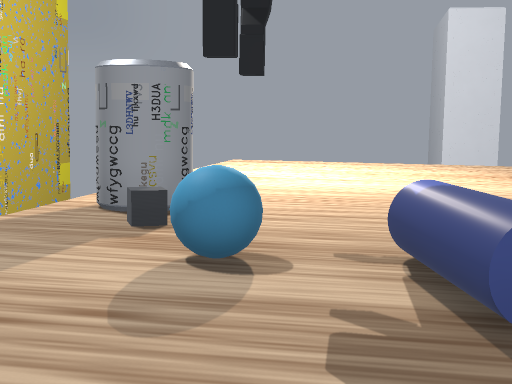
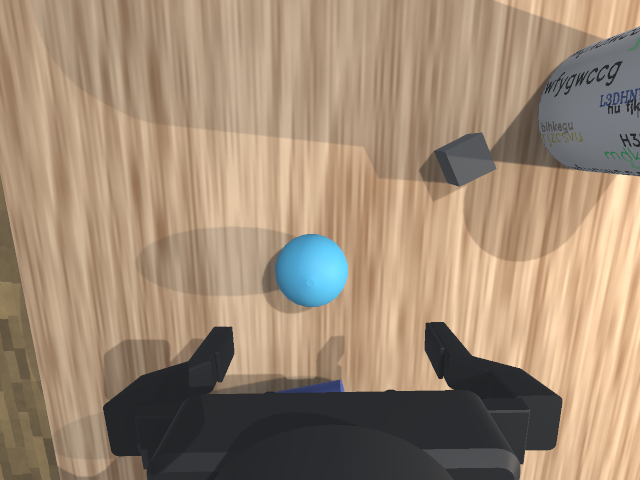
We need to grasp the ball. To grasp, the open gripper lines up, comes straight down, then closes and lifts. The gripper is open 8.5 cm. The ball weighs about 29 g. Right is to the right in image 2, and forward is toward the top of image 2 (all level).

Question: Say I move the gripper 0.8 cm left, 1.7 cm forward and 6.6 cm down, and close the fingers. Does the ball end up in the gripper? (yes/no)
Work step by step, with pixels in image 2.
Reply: Open fingertips: (245, 260) and (385, 257)
Their height above the table: 2.6 cm
Way in: clear.
The fingers overlap it by 1.9 cm from their tips.
Width at the pads: 4.3 cm
Once gripped, the pads press on it about 10° from head-on.
Weight: about 29 g
Center of mass: (311, 270), 0.8 cm horizontally from the middle of where it's gripped
The pads can hold that.
Answer: yes

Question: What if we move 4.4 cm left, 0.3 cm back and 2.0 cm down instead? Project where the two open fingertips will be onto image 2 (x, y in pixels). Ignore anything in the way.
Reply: (156, 324) and (325, 321)

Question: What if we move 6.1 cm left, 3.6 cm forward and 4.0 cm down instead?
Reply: (133, 238) and (294, 235)

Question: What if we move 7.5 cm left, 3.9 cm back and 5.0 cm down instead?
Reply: (132, 357) and (272, 354)
